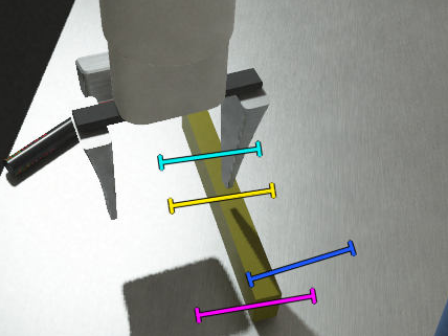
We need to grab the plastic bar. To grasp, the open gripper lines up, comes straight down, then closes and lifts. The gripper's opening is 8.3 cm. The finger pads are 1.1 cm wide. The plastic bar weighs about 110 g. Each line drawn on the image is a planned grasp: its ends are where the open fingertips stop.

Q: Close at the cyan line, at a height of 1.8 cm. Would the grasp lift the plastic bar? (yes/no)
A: yes
